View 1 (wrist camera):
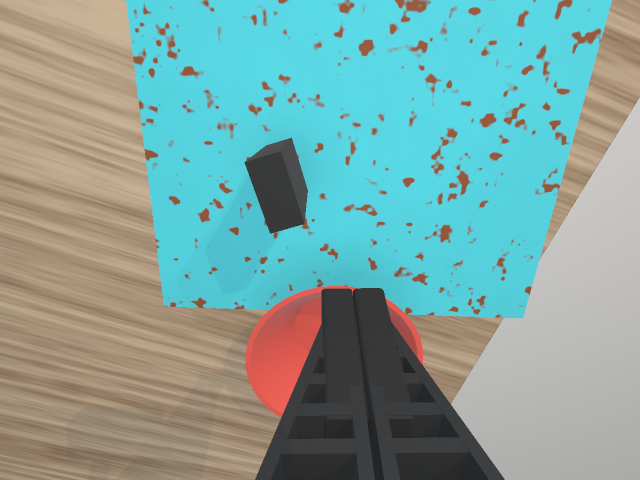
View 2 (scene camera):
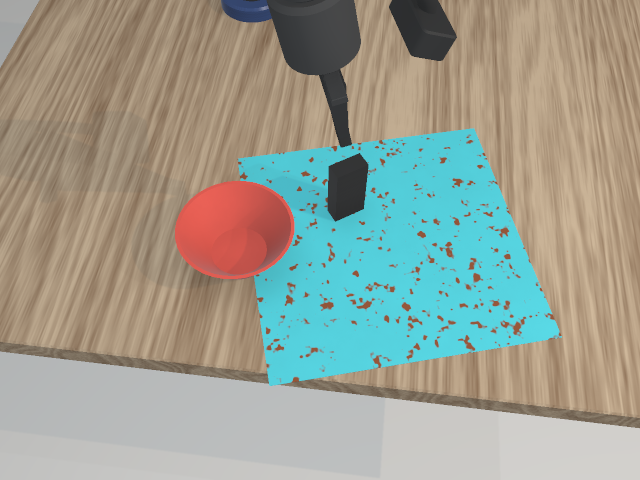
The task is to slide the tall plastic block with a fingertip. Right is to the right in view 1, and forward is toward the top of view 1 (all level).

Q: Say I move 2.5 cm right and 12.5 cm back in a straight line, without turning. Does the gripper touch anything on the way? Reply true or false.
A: false
